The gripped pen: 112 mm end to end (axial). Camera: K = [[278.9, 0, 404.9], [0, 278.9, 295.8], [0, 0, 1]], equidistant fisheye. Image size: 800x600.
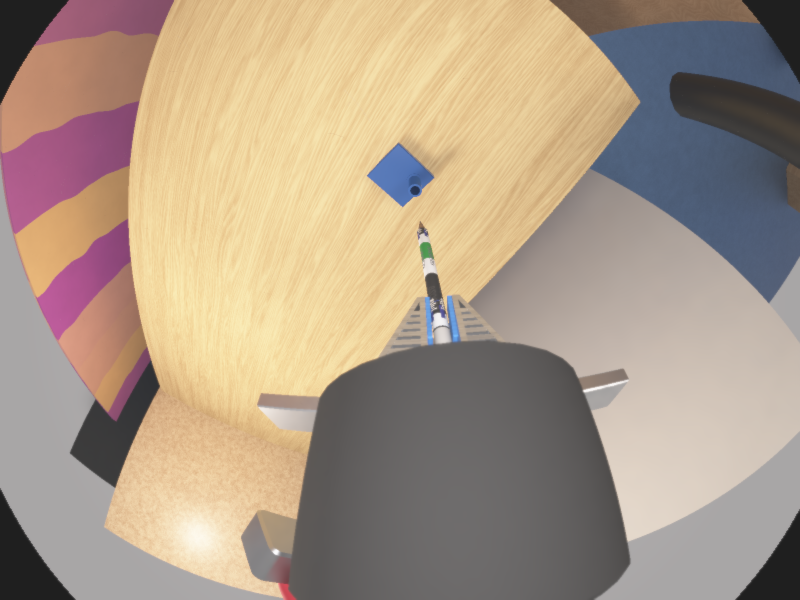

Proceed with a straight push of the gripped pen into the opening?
Not yet. Swing the gripped pen's tail end 3.2° left and 4.3° toward the camera, pivoting on its leading end. Shift the gripped pen 2 mm left and 3 mm toward the camera. Then guide it straight in.
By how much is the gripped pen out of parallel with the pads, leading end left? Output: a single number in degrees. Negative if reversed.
3.2
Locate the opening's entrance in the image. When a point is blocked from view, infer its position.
(415, 190)
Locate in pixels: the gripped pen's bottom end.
(420, 221)
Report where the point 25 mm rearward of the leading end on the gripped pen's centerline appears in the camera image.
(423, 239)
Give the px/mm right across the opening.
1.1
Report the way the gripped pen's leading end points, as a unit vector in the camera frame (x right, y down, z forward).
[-0.05, -0.67, 0.74]
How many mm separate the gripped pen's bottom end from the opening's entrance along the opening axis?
Can't tell exactly at this size: probably 63 to 90 mm. A closer look would settle it.
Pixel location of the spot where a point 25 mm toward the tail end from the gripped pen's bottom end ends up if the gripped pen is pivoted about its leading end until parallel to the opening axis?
(421, 236)
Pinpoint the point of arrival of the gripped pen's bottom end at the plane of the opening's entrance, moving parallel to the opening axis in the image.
(417, 193)
